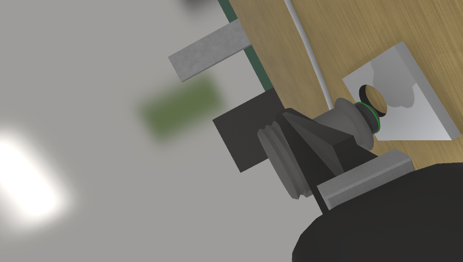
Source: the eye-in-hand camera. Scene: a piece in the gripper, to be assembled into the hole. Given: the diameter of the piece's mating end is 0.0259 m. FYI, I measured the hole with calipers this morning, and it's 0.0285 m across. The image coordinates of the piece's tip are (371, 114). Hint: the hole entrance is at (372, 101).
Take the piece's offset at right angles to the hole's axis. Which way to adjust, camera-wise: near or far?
Far.

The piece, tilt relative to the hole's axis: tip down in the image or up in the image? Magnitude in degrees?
down, 0.3°

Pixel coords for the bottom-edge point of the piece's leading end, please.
(377, 124)

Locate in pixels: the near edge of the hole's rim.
(382, 95)

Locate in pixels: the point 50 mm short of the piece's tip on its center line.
(310, 146)

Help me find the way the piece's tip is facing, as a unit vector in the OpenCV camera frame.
[0.88, -0.46, -0.04]

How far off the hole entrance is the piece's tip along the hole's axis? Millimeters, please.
11.1 mm

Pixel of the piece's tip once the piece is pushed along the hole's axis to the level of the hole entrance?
(384, 107)
